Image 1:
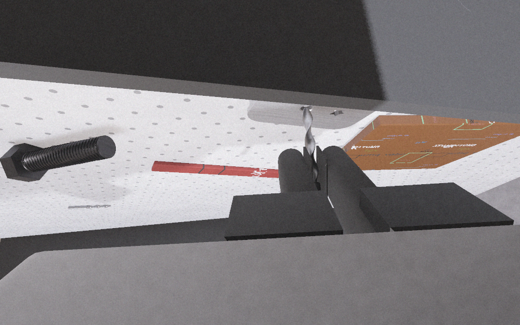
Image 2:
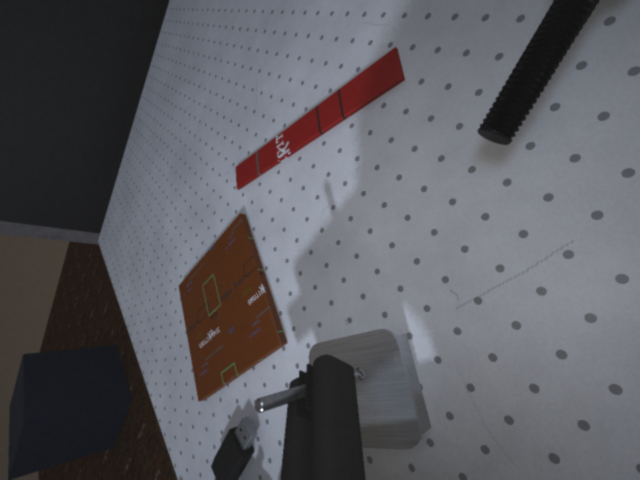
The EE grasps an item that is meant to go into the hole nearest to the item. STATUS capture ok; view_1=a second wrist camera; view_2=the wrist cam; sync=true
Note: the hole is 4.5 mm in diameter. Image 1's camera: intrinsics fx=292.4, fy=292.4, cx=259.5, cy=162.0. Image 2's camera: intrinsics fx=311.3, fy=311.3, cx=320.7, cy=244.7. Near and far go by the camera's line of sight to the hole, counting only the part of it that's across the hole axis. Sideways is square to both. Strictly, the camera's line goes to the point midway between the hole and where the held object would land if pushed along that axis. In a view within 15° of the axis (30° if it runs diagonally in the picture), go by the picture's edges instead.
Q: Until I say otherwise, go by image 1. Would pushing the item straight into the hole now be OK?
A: Yes. It's lined up and straight, so slide it straight in.
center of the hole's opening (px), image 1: [306, 108]
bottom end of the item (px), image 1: [306, 109]
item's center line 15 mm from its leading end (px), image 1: [310, 147]
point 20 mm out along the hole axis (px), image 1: [312, 160]
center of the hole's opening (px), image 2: [360, 373]
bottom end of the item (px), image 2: [359, 373]
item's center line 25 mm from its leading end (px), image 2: [318, 386]
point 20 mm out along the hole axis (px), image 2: [328, 384]
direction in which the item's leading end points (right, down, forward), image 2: [0.66, 0.12, 0.74]
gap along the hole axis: 0 mm
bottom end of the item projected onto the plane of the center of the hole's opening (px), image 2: [359, 373]
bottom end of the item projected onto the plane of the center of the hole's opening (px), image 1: [306, 109]
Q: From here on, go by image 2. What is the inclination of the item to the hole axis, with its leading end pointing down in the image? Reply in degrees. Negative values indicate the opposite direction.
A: 0
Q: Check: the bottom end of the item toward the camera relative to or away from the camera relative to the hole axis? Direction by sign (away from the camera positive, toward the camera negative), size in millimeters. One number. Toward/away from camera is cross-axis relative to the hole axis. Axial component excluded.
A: 0
